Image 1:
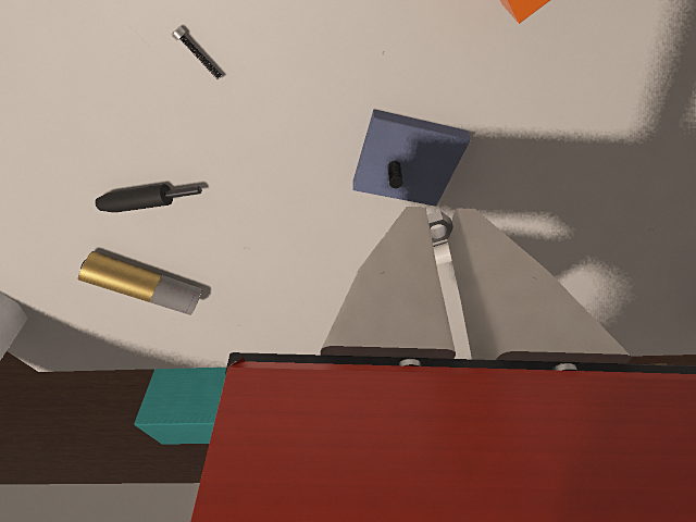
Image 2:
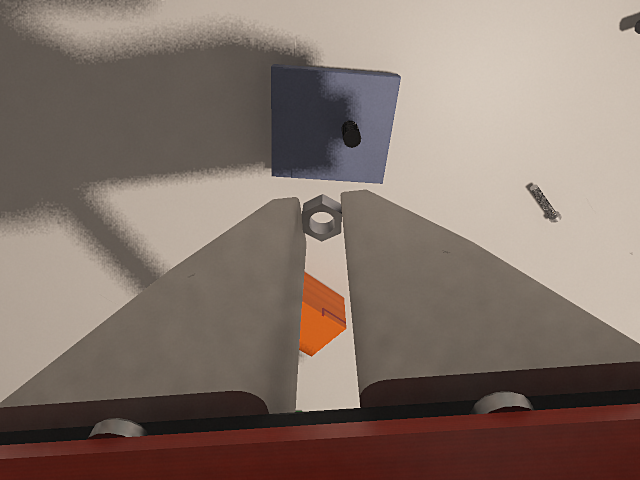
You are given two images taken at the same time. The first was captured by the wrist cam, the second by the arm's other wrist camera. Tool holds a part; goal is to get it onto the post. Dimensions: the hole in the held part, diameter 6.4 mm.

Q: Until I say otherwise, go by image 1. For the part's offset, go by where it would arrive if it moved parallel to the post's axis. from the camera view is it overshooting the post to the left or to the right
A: to the right

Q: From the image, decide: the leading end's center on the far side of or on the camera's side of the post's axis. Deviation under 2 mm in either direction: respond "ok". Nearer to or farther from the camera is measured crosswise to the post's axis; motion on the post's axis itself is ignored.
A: Camera's side
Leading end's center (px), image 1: (434, 222)
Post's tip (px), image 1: (396, 183)
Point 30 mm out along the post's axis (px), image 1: (401, 232)
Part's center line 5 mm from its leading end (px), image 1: (437, 231)
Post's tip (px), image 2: (352, 139)
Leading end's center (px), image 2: (322, 212)
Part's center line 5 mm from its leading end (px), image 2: (321, 223)
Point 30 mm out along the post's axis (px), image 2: (360, 174)
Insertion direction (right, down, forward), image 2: [0.00, -0.53, 0.85]
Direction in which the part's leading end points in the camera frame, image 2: [0.03, -0.57, 0.82]
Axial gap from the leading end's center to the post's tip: 32.7 mm
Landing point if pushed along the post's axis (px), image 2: (322, 166)
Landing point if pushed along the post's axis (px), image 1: (424, 168)
